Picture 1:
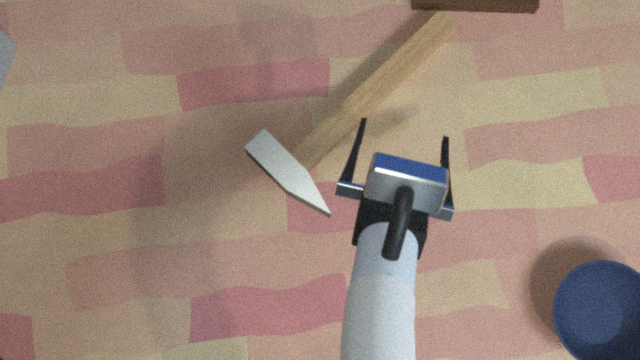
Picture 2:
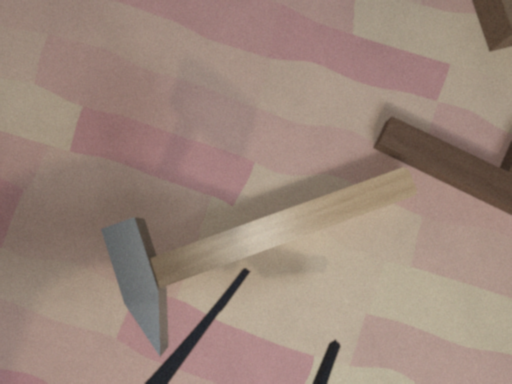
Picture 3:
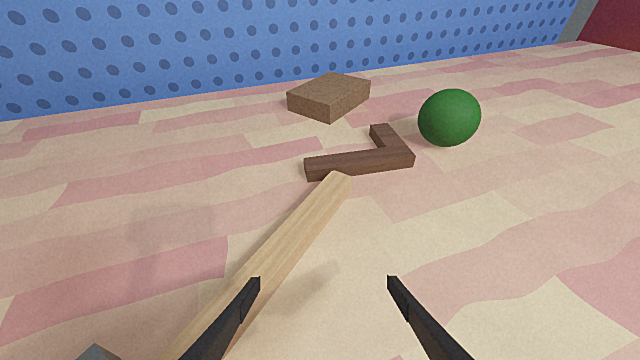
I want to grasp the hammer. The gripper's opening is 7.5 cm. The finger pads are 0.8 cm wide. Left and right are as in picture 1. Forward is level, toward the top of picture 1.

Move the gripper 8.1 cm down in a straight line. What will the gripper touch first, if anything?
The table
